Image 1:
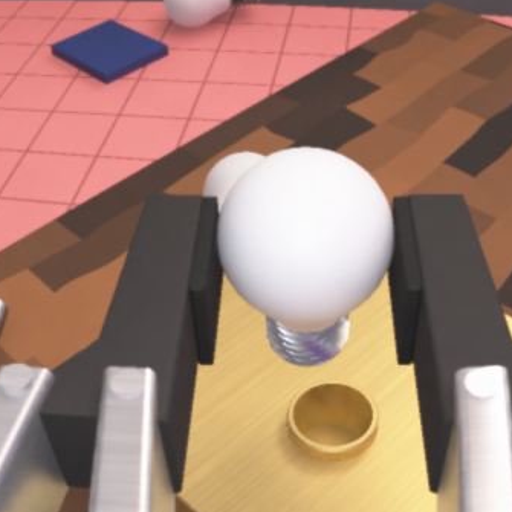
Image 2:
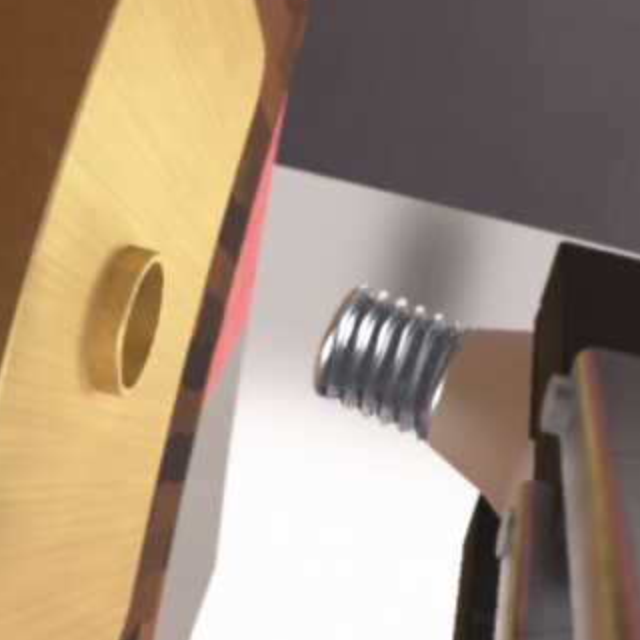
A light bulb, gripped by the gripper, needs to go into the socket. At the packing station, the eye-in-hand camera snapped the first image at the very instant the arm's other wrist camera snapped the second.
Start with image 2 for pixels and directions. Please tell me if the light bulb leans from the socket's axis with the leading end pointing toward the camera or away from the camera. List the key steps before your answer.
If it were straight, the light bulb would be seen about 87° from end-on
It's seen about 74° from end-on
Its back end leans 87 - 74 = 13° toward the camera, so its leading end points away from the camera
=> Away
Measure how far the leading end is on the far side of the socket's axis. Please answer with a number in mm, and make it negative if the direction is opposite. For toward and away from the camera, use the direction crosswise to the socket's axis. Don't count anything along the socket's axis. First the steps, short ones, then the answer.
Image 2: leading end at [339, 339], socket at [142, 325]
Image 1: leading end at [307, 332], socket at [332, 413]
Let g be the gap along the axis, d the offset away from image 2's camera, and s the offset downward in image 2
s ≈ -4.7 mm
In image 2 it looks 26.3 mm out along the axis: 0.97 g + 0.24 d = 26.3
In image 1 it looks -5.9 mm across the axis (right is positive): 0.57 d + 0.82 s = -5.9
Solving: g = 28.0 mm, d = -3.6 mm
=> -3.6
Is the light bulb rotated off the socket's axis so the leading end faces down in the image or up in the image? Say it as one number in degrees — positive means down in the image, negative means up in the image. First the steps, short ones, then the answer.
Leading end at [339, 339]
20 mm back along its center line: [474, 396]
If it were straight, that would be at [482, 374]
The difference has a component of 23.6 px down in the image
At about 7.44 px/mm, that's 23.6 / 7.44 = 3.2 mm
Its back end leans asin(3.2 / 20) = 9° that way, so its leading end points up in the image
=> -9
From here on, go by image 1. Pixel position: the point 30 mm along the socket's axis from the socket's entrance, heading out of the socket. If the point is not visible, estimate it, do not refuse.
[336, 326]
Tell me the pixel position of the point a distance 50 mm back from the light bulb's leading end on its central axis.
[304, 185]
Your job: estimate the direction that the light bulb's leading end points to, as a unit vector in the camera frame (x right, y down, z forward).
[0.02, 0.66, 0.75]
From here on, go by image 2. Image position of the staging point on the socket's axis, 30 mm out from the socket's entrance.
[347, 377]
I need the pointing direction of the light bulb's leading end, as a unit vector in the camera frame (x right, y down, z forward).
[-0.93, -0.36, 0.11]
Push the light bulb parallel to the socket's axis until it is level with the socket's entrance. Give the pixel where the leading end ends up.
[144, 290]
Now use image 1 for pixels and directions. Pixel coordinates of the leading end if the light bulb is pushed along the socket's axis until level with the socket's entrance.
[307, 413]
